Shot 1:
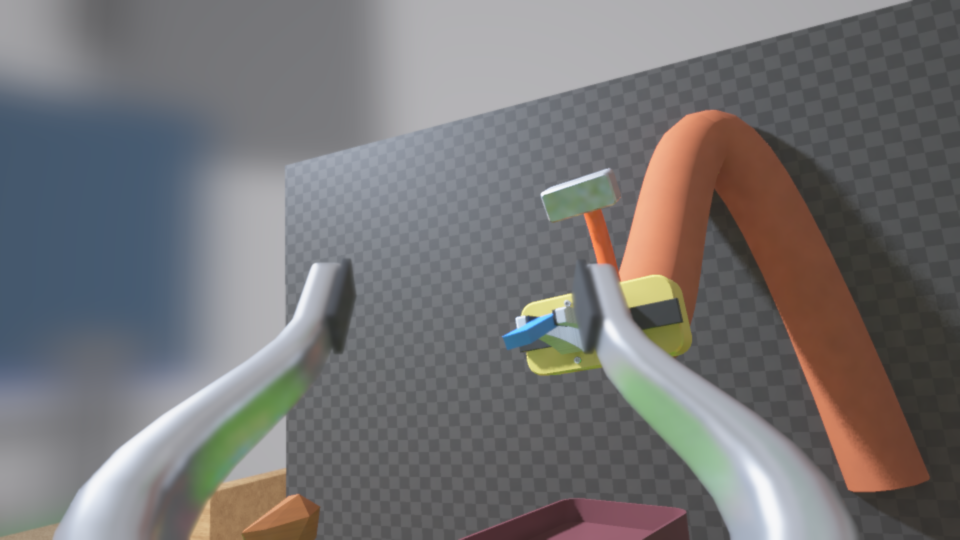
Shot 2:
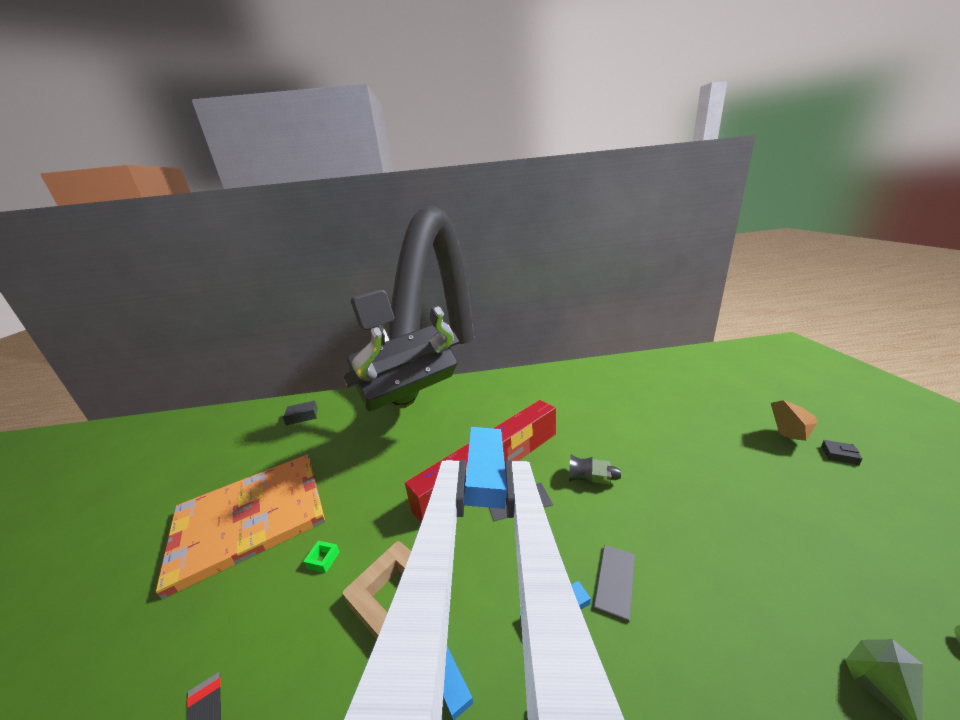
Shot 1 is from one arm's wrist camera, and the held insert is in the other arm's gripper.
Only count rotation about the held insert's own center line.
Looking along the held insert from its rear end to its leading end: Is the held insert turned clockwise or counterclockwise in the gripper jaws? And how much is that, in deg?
Clockwise, 5°
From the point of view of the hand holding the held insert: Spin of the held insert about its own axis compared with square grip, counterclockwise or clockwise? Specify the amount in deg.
Clockwise, 5°
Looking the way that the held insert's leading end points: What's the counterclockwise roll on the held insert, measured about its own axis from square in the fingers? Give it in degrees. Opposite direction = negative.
-5
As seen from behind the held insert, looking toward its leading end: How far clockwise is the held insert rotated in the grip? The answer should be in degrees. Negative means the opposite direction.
5
